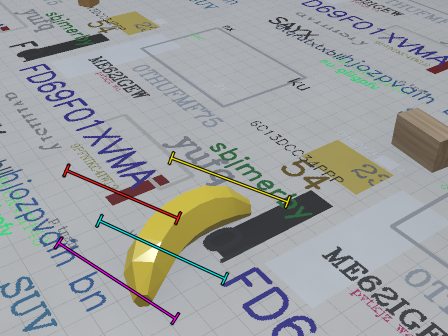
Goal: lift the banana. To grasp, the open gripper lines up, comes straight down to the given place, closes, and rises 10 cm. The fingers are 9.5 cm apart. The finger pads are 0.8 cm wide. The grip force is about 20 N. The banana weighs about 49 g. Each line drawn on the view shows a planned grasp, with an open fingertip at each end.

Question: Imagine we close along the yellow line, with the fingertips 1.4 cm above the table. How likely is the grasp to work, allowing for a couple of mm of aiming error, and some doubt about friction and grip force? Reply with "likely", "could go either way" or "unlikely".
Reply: unlikely
